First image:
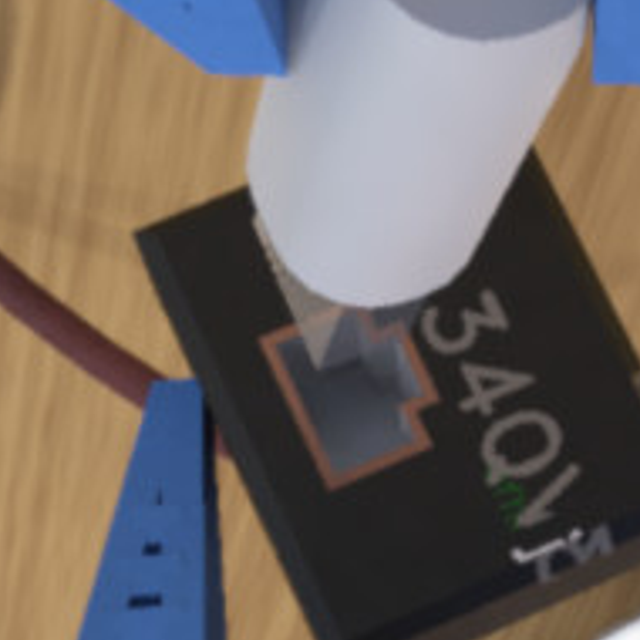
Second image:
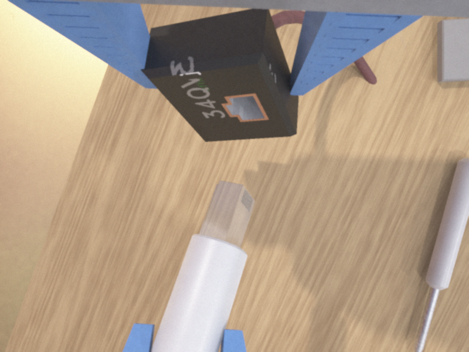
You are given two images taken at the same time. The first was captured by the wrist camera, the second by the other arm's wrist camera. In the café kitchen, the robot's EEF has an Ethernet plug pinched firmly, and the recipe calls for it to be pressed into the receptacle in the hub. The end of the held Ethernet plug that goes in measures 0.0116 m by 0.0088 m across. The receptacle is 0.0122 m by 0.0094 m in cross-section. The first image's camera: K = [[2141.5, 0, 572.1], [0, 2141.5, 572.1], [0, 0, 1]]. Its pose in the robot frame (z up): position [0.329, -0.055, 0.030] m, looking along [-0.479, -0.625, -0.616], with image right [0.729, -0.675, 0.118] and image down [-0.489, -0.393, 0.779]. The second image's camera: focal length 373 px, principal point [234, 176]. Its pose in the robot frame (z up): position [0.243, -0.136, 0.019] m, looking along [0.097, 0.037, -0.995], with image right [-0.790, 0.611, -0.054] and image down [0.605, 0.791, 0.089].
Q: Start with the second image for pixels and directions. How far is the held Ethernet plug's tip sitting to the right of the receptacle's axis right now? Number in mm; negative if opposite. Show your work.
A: Tip at [238, 190], receptacle at [247, 108]
Gap along the axis ≈ 25.2 mm
Pushed straight in, it lands at [247, 108]
Its miss has a component of 0.1 px right
Scale that way ≈ 3.43 px/mm
Offset = 0.1 / 3.43 = 0.0 mm
So: 0.0

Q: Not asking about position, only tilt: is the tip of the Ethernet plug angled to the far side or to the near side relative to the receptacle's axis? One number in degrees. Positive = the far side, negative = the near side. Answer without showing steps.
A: -2

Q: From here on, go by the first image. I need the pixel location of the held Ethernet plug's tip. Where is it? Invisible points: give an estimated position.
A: [328, 283]

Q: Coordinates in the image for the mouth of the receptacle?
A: [345, 392]

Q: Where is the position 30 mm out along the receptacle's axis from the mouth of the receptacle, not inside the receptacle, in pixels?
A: [325, 261]

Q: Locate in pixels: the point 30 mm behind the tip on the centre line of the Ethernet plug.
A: [405, 84]

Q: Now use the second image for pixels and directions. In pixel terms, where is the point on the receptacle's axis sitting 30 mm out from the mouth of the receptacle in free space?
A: [236, 207]

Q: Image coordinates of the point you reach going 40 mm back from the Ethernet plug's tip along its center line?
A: [186, 346]

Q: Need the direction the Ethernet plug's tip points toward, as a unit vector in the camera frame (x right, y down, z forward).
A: [0.31, -0.90, 0.31]

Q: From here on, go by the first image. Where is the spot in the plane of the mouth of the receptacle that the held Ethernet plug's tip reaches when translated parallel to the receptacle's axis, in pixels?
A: [344, 390]

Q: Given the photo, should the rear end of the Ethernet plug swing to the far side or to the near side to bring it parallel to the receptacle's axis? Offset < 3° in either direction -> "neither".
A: neither

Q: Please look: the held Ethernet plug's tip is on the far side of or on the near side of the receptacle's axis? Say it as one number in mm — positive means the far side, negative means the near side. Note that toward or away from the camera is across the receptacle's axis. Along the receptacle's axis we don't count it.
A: +0.1
